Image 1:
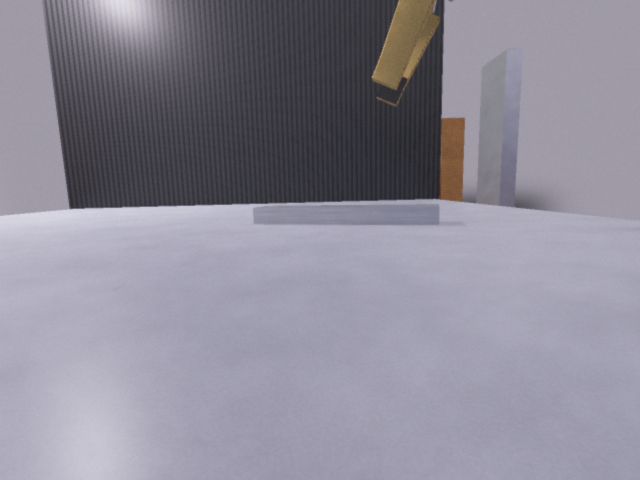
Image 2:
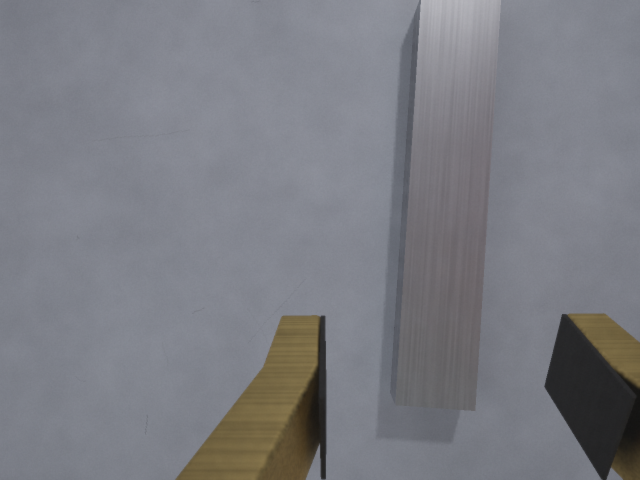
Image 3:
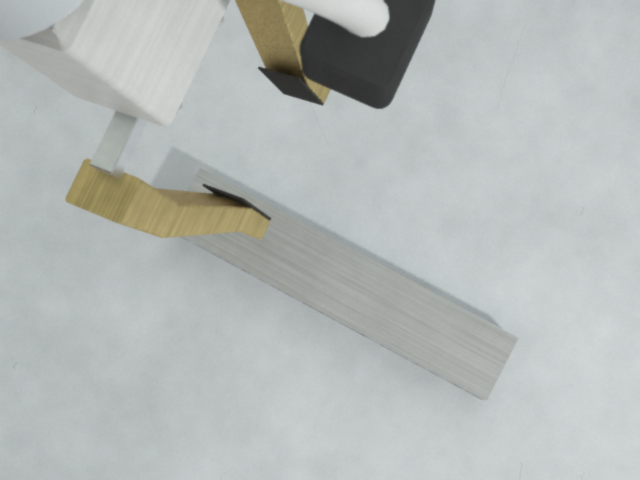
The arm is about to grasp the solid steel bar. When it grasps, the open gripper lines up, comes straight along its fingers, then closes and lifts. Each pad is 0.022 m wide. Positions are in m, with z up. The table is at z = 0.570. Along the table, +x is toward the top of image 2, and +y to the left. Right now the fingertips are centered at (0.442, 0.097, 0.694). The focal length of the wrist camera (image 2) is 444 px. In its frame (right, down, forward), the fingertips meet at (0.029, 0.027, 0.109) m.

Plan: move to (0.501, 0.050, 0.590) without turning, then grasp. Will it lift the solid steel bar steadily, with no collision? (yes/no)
no

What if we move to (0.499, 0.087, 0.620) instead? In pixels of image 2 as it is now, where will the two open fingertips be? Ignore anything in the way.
(352, 170) and (487, 168)

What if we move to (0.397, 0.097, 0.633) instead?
(327, 431) and (472, 430)

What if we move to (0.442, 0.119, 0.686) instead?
(243, 344) and (452, 343)

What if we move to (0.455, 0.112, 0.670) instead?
(276, 290) and (460, 288)

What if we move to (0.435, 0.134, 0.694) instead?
(178, 378) and (401, 378)

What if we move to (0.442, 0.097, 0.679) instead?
(326, 339) and (524, 337)
